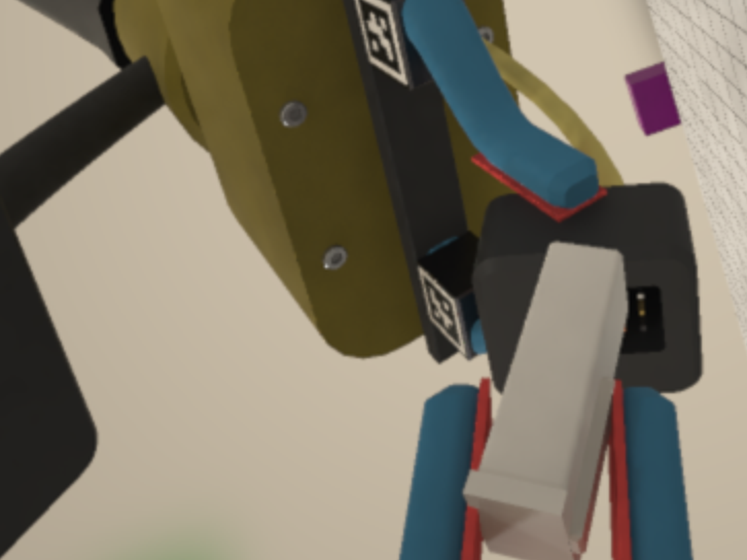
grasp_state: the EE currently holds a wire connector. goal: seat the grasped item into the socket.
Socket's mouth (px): [632, 321]
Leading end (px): [590, 275]
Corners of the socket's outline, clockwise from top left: [597, 289], [660, 285], [665, 351], [605, 355]
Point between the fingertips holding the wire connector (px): [550, 403]
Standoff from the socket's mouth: 12.5 mm
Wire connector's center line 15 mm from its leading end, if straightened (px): [590, 378]
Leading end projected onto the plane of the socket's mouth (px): [590, 210]

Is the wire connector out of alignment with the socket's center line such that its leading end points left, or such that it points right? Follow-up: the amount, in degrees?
14° right

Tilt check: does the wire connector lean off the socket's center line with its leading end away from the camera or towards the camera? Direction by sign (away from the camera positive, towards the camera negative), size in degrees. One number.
-15

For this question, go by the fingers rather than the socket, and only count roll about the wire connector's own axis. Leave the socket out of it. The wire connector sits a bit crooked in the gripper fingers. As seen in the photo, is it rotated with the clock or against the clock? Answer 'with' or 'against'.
against

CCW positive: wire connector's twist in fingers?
+8°

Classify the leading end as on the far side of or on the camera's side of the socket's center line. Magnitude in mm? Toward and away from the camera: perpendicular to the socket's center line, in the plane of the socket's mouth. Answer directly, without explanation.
19.3 mm to the camera's side

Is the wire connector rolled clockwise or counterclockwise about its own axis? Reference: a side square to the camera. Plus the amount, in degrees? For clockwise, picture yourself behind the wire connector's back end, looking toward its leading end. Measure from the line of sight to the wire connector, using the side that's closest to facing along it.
14° counterclockwise
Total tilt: 20°
